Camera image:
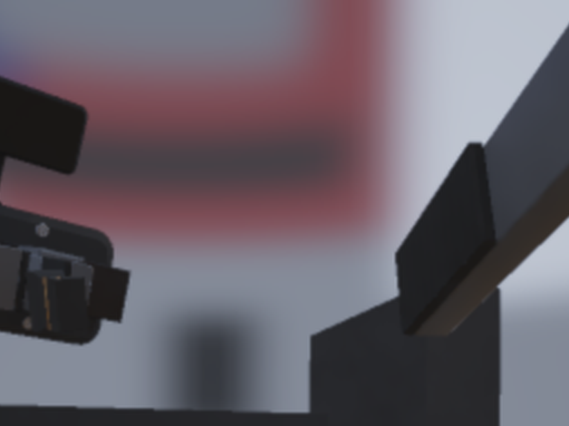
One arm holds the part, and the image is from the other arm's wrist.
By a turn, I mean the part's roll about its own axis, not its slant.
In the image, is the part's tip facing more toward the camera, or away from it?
Toward
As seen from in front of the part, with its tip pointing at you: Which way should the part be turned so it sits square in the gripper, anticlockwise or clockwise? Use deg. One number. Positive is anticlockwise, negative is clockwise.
-14
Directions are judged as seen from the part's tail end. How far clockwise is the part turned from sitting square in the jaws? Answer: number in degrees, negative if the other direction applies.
14
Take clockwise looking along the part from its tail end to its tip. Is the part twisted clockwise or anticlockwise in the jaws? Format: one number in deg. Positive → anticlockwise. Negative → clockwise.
-14
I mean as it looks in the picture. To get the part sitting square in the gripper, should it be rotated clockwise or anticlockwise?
Clockwise
